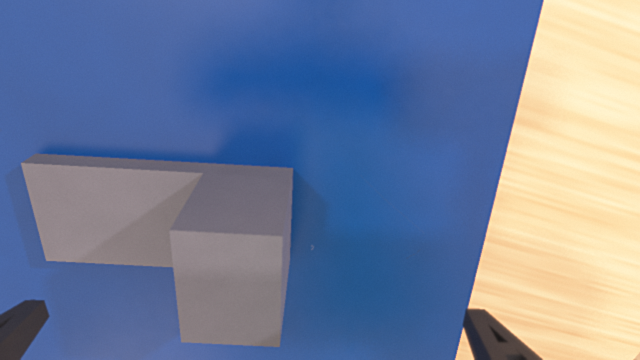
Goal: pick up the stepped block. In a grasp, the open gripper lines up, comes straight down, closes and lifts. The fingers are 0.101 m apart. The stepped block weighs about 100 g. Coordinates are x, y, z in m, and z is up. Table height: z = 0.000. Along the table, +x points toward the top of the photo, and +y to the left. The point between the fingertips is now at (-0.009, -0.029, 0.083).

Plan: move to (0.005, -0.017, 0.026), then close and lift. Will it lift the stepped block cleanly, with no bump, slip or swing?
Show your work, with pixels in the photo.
Open fingertips: (95, 163) and (387, 169)
Their height above the table: 0.026 m
Way in: clear.
Between the pads: nothing. They close 0.008 m to the side of it.
Answer: No

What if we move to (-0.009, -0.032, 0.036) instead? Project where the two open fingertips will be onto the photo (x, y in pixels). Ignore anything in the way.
(133, 211) and (431, 217)
